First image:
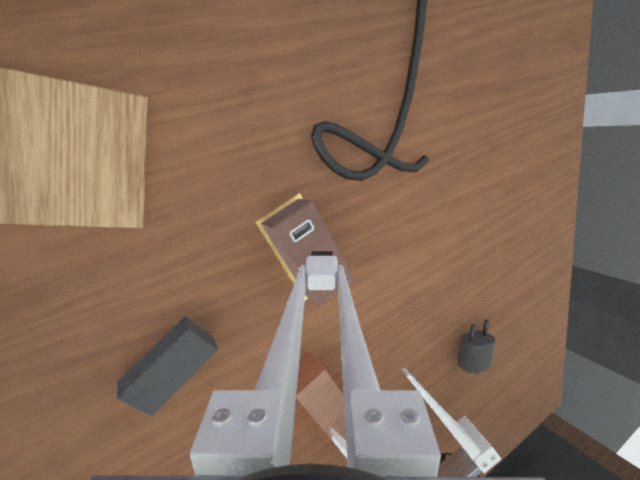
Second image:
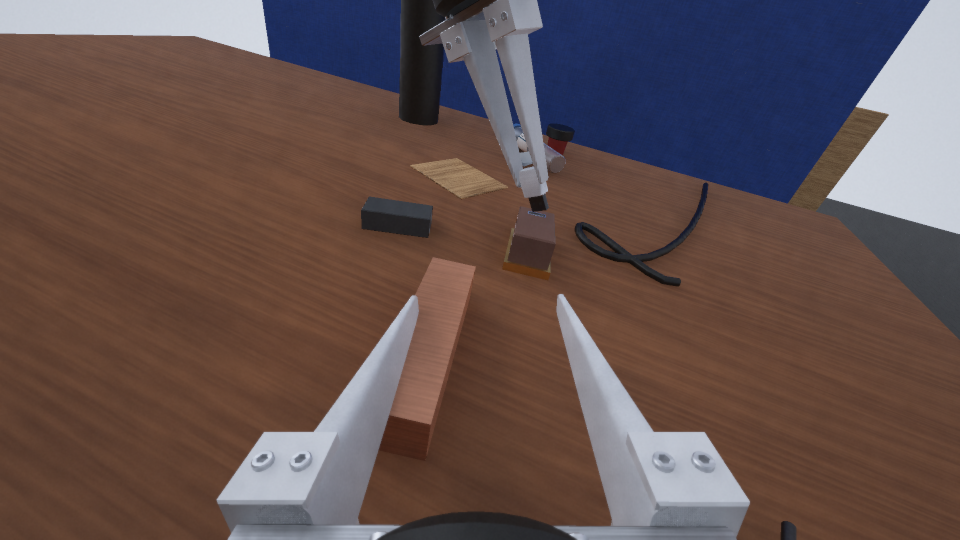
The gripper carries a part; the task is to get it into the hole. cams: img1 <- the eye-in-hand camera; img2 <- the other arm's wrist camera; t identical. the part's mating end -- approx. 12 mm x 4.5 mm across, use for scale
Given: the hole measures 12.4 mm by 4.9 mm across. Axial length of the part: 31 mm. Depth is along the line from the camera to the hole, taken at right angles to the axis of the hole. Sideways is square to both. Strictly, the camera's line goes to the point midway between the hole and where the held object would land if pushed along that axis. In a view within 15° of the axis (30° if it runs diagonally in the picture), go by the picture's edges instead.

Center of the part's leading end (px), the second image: (540,210)

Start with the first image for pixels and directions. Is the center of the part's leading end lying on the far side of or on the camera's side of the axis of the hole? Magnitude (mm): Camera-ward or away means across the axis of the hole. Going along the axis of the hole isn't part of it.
Far side, 12.9 mm

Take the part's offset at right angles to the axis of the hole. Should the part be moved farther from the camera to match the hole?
No
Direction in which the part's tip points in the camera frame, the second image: [0.31, 0.87, 0.37]
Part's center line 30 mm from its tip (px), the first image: (321,281)
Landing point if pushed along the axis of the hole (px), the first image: (315,251)
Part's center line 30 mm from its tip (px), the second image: (529,170)

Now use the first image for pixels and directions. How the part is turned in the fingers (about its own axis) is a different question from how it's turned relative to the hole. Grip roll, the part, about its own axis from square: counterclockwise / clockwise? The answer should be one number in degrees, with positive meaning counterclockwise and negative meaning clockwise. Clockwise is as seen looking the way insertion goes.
0
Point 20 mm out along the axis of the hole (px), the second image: (543,189)
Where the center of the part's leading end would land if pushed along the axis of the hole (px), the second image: (537,221)
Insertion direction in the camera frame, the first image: [-0.44, -0.17, 0.88]
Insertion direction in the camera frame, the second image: [-0.18, 0.86, 0.48]
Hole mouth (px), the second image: (536,214)

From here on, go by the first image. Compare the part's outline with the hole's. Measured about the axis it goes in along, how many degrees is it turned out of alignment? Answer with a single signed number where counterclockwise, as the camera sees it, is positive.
-26 degrees

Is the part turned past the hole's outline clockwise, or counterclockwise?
clockwise

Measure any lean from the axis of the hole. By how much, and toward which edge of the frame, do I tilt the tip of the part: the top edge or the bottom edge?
23° toward the bottom edge

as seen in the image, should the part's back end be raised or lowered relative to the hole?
it should be raised.

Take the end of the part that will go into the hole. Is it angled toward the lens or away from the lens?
Away from the lens

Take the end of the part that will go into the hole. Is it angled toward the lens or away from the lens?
Away from the lens
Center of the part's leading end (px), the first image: (322,254)
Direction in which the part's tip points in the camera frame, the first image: [0.02, -0.40, 0.92]
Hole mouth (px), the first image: (302,230)

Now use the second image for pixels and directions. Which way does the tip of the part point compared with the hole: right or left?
Right

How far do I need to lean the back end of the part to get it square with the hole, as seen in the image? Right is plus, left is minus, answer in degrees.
29°
